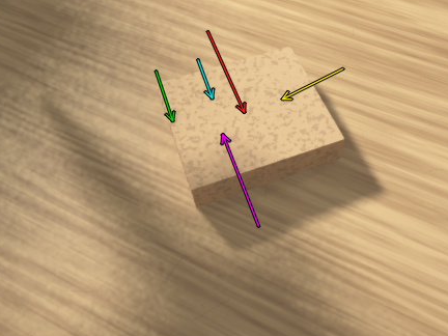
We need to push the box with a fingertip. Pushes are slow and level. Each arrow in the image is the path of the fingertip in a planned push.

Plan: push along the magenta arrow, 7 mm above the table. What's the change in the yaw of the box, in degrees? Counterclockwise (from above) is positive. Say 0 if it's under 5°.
-21
